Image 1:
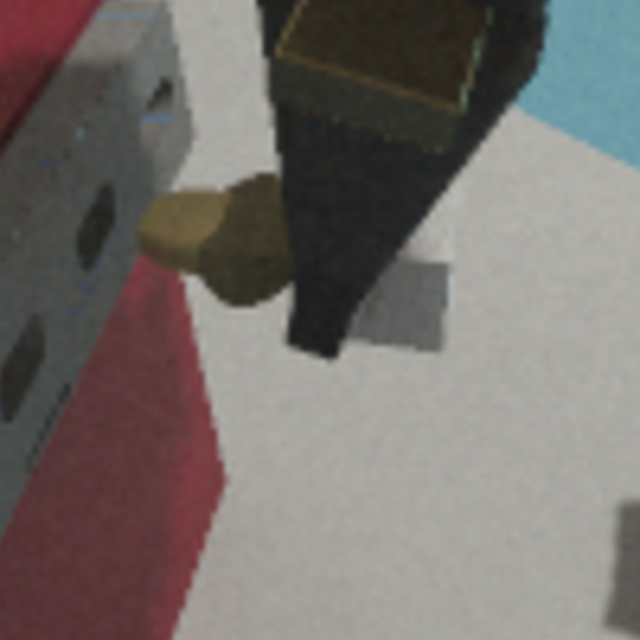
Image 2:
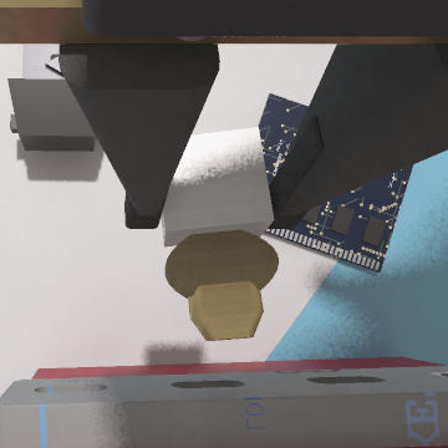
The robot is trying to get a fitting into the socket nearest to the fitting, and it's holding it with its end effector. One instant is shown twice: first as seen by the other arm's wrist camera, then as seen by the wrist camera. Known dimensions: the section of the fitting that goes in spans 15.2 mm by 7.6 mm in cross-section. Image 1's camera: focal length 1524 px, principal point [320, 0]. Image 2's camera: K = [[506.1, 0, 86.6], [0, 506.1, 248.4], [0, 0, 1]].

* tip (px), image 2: [229, 339]
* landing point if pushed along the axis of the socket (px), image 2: [232, 386]
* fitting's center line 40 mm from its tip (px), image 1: [424, 259]

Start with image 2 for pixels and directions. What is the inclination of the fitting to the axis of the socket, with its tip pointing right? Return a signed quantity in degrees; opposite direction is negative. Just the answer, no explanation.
+4.3

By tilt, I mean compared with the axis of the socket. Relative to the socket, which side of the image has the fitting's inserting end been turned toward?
Right
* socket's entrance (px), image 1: [97, 226]

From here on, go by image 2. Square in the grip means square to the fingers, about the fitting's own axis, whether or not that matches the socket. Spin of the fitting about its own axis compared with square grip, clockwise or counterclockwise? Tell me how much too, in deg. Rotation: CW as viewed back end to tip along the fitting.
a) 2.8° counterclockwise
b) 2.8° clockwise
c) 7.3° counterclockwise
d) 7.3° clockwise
d
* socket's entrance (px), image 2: [208, 384]
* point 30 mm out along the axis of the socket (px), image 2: [200, 247]

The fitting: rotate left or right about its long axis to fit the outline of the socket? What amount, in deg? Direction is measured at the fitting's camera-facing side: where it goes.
right, 6.8°

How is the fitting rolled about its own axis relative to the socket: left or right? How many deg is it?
left, 6.8°

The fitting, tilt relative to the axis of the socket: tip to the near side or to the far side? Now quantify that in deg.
near side, 7.7°

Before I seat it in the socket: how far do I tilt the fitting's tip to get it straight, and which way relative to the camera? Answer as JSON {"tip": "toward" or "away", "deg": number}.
{"tip": "away", "deg": 7.7}
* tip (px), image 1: [147, 224]
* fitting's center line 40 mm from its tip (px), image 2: [205, 163]
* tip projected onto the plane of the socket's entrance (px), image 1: [82, 222]
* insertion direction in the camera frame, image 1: [-0.97, 0.01, 0.25]
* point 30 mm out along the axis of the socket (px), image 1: [292, 233]
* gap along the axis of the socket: 9.9 mm
